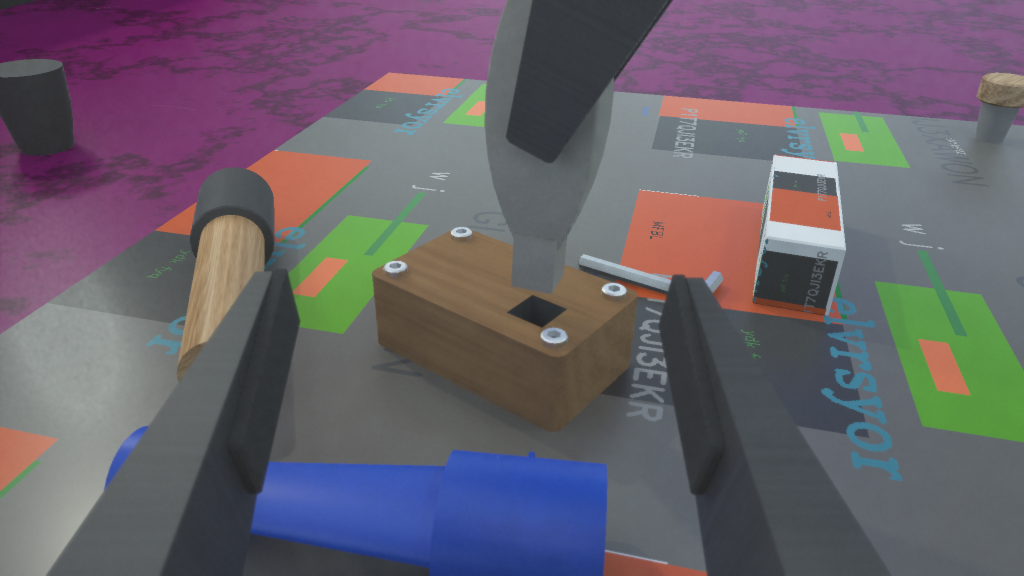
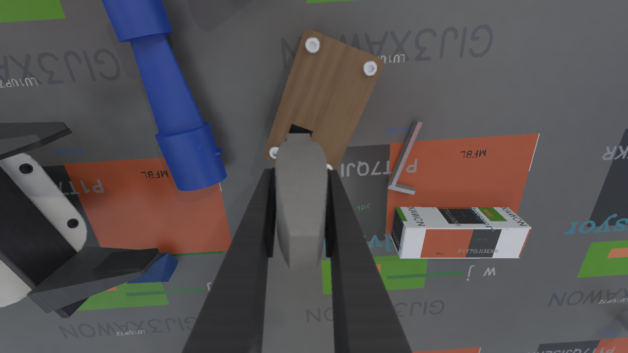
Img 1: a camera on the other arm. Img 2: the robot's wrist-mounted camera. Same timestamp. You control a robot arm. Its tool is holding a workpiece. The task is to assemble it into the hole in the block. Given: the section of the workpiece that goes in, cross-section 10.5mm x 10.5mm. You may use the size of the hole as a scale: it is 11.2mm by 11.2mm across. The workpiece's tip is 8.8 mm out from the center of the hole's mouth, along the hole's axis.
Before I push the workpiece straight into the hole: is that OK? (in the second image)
No. Roll the workpiece 19° clockwise, as seen from its tail end. Then slide it straight in.

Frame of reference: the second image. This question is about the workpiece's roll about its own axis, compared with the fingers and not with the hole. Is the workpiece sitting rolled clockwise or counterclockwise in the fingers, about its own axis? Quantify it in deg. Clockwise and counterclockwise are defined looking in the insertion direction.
0°
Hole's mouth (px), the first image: (537, 310)
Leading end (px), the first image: (537, 281)
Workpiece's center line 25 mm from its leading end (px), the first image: (544, 187)
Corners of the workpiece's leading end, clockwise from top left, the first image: (525, 268), (562, 276), (551, 294), (512, 286)
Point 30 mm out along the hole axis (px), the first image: (541, 203)
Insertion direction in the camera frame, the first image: [-0.01, 0.86, 0.51]
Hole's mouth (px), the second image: (298, 137)
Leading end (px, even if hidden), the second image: (298, 143)
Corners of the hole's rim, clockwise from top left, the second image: (291, 123), (313, 131), (305, 151), (284, 144)
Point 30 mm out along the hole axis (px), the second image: (297, 161)
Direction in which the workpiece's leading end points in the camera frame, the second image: [-0.06, -0.45, 0.89]
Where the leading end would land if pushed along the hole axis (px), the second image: (298, 137)
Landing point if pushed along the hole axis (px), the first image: (536, 310)
